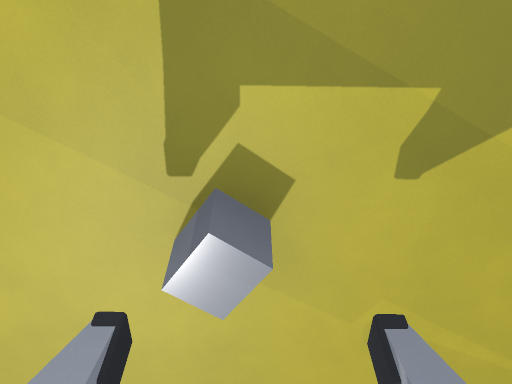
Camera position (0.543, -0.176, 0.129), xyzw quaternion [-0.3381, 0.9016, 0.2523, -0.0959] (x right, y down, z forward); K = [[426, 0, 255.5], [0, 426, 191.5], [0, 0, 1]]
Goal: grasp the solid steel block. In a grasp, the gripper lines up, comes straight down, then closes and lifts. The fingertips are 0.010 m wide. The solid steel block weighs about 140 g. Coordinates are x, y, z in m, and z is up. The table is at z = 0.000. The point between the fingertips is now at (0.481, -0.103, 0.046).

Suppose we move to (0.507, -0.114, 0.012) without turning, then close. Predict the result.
A finger catches its edge, and pushes it aside.
